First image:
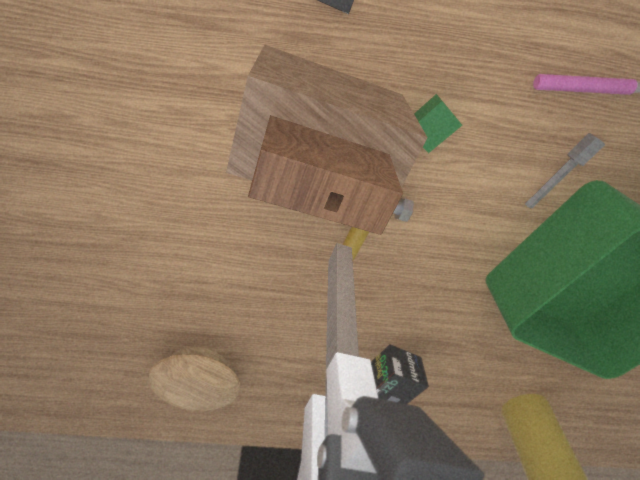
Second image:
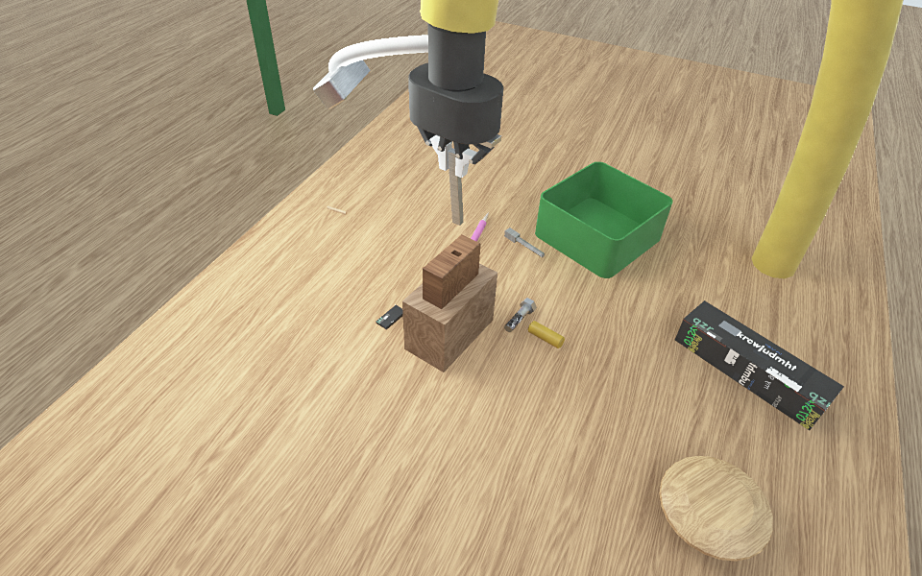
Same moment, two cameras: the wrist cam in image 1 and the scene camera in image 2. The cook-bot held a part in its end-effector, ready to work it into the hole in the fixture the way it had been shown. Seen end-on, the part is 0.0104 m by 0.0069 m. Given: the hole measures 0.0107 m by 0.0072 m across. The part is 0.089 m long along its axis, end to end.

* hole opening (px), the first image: (334, 202)
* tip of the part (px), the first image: (339, 254)
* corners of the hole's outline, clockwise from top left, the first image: (330, 191), (344, 196), (337, 213), (323, 209)
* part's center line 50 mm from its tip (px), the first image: (341, 343)
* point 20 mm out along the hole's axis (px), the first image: (335, 224)
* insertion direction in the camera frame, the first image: [-0.01, -0.59, 0.81]
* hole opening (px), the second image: (456, 253)
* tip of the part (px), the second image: (458, 222)
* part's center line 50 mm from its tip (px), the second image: (455, 183)
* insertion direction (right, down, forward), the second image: [-0.03, 0.72, 0.70]
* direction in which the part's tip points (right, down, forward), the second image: [0.04, 0.71, 0.71]
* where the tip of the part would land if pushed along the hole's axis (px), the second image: (456, 252)
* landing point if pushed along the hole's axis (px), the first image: (336, 202)
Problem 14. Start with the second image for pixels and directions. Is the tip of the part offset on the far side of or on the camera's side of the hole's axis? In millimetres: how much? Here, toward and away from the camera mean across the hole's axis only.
far side, 1.0 mm
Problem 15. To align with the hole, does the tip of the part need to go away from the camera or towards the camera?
towards
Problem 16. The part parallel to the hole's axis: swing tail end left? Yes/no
no
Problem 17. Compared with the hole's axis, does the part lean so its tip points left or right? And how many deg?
right, 4°
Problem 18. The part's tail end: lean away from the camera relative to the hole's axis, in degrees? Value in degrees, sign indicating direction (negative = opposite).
-1
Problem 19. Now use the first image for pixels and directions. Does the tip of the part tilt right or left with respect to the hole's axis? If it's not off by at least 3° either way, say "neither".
neither
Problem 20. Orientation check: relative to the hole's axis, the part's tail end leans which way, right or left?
left
